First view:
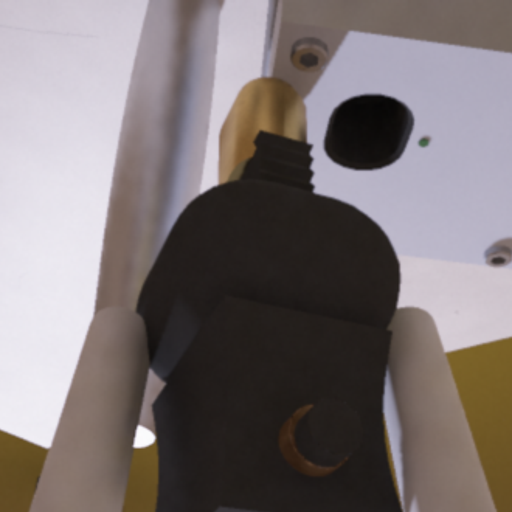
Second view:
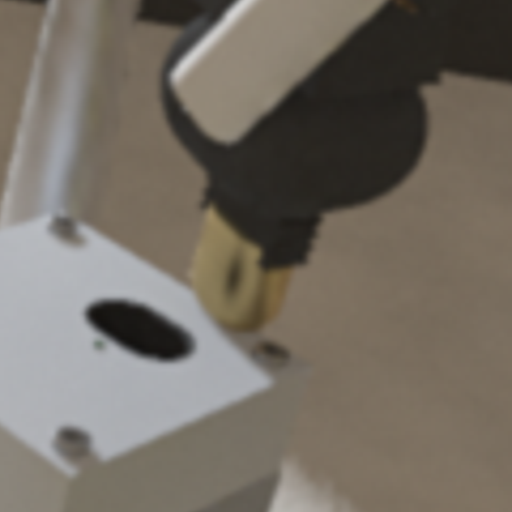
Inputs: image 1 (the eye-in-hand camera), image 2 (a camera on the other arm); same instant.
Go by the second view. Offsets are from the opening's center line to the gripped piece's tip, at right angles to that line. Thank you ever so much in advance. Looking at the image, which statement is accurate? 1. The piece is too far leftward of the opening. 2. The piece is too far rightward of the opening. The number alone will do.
2
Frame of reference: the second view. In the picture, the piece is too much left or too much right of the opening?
Too much right
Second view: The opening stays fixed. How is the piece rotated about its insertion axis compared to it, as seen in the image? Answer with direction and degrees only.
clockwise 16 degrees
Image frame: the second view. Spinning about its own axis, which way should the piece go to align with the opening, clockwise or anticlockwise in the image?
It should go anticlockwise.
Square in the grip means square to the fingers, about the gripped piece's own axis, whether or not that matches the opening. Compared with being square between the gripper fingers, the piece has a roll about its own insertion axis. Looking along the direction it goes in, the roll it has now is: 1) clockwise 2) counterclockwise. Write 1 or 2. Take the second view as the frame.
1
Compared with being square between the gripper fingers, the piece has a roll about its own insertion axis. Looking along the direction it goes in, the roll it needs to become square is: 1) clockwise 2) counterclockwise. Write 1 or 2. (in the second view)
2
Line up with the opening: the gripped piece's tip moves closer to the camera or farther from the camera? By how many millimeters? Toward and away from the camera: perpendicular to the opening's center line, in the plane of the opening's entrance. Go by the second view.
Closer, 14 mm
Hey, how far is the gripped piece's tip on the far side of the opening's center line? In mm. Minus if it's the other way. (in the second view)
14
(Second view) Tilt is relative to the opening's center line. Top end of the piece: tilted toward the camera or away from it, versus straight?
Toward
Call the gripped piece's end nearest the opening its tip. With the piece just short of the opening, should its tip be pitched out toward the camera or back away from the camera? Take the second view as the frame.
Out toward the camera
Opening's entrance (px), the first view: (367, 134)
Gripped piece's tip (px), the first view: (262, 109)
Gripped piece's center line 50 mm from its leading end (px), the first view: (262, 354)
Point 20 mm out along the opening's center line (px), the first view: (364, 225)
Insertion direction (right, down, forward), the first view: [0.08, -0.90, 0.43]
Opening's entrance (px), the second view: (140, 329)
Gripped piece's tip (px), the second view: (230, 307)
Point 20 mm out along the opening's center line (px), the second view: (165, 227)
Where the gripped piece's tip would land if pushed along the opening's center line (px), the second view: (229, 311)
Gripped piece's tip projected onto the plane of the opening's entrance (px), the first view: (262, 105)
